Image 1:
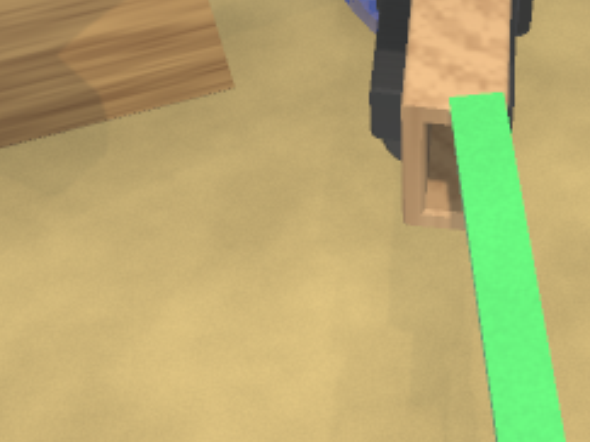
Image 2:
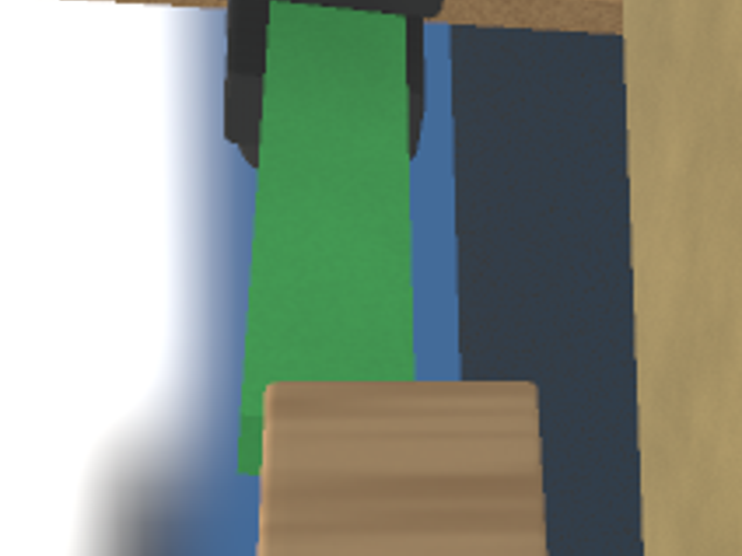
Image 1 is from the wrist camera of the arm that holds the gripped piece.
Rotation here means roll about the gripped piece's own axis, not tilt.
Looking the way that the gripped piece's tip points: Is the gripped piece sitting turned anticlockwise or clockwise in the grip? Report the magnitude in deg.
0.0°
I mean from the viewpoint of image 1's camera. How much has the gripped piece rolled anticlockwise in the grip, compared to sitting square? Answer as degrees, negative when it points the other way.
0.0
